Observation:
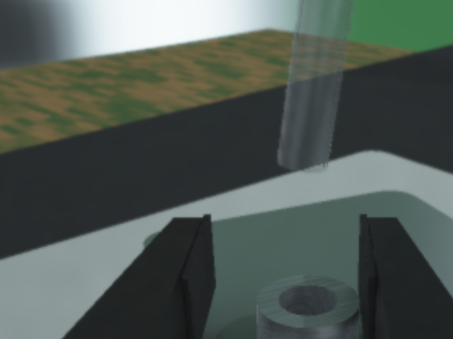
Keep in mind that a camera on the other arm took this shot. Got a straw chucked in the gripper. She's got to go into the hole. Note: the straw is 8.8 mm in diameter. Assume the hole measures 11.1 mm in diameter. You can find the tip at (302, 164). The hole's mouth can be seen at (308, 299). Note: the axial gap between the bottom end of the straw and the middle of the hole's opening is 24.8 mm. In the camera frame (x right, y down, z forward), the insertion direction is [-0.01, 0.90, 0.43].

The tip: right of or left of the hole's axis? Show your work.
Tip at (302, 164), hole at (308, 299)
Gap along the axis ≈ 24.8 mm
Pushed straight in, it lands at (302, 288)
Its miss has a component of 6.3 px left
Scale that way ≈ 5.33 px/mm
Offset = 6.3 / 5.33 = 1.2 mm
Answer: Left

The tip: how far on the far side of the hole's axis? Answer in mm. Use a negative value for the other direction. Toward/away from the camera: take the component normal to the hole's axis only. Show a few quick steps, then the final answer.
Tip at (302, 164), hole at (308, 299)
Gap along the axis ≈ 24.8 mm
Pushed straight in, it lands at (302, 288)
Its miss has a component of 11.3 px farther from the camera
Scale that way ≈ 2.68 px/mm
Offset = 11.3 / 2.68 = 4.2 mm
Answer: 4.2

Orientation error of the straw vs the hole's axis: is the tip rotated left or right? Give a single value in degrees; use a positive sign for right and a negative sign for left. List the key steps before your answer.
Tip at (302, 164)
20 mm back along its center line: (319, 48)
If it were straight, that would be at (302, 48)
The difference has a component of 17.1 px right
At about 6.13 px/mm, that's 17.1 / 6.13 = 2.8 mm
Its top leans asin(2.8 / 20) = 8° that way, so its tip points left
Answer: -8

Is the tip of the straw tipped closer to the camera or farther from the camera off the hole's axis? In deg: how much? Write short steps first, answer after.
If it were straight, the straw would be seen about 71° from end-on
It's seen about 74° from end-on
Its top leans 74 - 71 = 3° farther from the camera, so its tip points closer to the camera
Answer: 3° closer

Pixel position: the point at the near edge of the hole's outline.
(308, 315)

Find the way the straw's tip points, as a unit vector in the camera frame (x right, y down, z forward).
[-0.15, 0.92, 0.37]

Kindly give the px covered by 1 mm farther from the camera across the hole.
2.8
